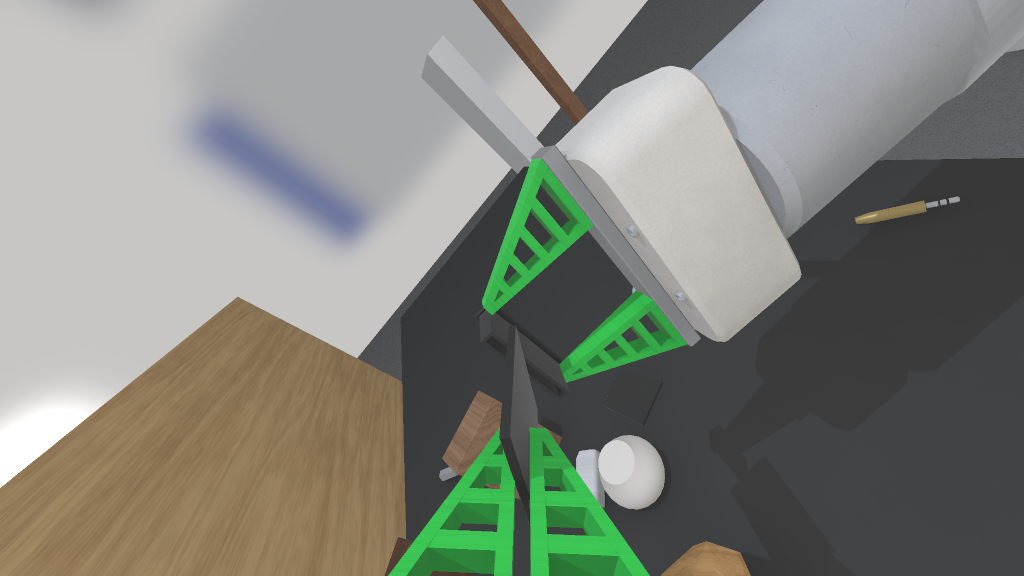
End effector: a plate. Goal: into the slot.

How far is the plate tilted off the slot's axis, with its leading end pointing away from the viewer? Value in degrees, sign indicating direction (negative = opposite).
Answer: -1
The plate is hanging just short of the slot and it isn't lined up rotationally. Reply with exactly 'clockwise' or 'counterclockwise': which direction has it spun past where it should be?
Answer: clockwise
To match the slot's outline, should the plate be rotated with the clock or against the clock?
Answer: against
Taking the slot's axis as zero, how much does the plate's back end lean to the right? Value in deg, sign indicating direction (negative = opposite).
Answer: -9
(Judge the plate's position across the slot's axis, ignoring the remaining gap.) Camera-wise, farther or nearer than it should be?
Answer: Nearer
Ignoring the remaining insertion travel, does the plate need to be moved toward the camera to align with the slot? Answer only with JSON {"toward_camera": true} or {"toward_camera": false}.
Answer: {"toward_camera": false}
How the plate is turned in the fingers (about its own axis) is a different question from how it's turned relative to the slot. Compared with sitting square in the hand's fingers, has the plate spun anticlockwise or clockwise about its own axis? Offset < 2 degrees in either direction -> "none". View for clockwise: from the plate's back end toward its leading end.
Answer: anticlockwise
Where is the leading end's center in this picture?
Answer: (523, 369)
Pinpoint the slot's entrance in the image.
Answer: (527, 368)
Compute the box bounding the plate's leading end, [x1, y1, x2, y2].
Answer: [508, 324, 537, 409]
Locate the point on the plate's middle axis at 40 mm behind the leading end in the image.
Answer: (522, 470)
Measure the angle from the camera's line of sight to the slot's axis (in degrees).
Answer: 39 degrees
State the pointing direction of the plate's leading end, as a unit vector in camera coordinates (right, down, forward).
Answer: [0.04, -0.45, 0.89]
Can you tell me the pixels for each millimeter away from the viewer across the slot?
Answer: 2.1
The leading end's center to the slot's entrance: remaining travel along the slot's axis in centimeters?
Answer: 0.34 cm
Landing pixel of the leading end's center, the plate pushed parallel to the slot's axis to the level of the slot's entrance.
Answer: (522, 364)
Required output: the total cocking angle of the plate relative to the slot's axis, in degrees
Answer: 10 degrees
